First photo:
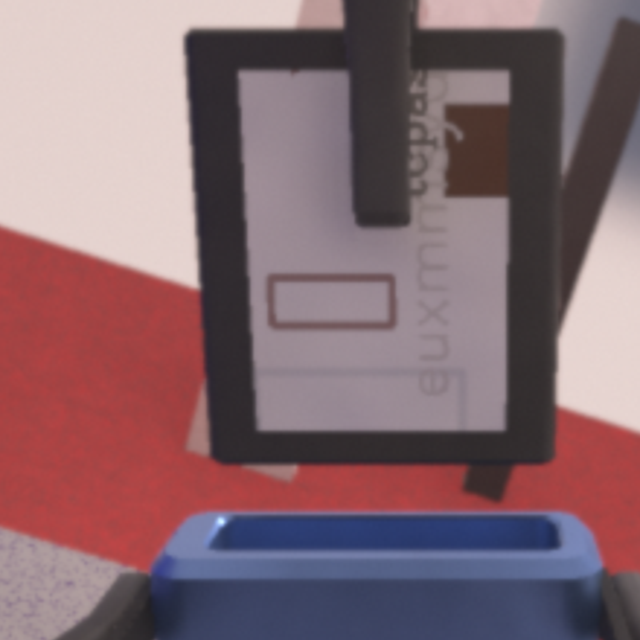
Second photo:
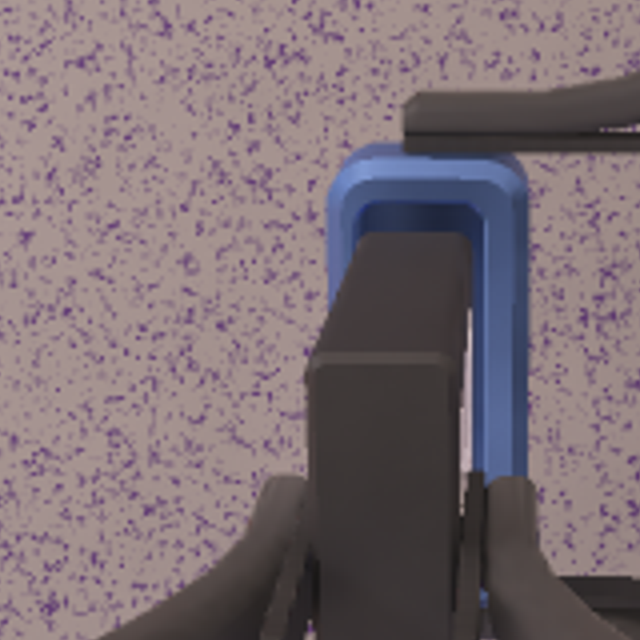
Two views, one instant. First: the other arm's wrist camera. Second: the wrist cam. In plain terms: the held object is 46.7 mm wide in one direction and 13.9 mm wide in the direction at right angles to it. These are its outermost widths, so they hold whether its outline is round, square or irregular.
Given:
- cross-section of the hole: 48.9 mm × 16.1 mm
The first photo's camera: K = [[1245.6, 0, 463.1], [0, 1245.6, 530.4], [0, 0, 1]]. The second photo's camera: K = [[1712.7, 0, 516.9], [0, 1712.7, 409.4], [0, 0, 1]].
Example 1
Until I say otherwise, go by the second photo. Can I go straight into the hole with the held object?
Yes. It's lined up and straight, so push it straight in.
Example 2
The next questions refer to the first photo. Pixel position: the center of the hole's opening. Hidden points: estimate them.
(386, 531)
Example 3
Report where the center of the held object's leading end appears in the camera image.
(385, 453)
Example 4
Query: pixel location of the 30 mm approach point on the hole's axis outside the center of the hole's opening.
(382, 319)
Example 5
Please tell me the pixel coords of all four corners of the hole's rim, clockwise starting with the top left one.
(224, 515), (555, 515), (563, 550), (202, 550)
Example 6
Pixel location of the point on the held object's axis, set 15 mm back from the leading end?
(383, 346)
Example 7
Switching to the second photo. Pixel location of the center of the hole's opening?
(422, 389)
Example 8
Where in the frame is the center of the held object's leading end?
(417, 416)
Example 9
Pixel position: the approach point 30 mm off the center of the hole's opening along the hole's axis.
(408, 466)
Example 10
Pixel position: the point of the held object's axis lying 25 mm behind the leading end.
(404, 486)
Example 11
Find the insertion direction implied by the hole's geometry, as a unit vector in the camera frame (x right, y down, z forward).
[0.00, -0.30, 0.95]
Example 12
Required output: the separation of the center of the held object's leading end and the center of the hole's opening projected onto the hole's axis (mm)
11.4
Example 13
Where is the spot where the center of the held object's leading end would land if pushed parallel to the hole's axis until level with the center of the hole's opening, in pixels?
(422, 389)
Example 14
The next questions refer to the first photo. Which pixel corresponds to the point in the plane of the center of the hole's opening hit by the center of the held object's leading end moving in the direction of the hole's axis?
(386, 531)
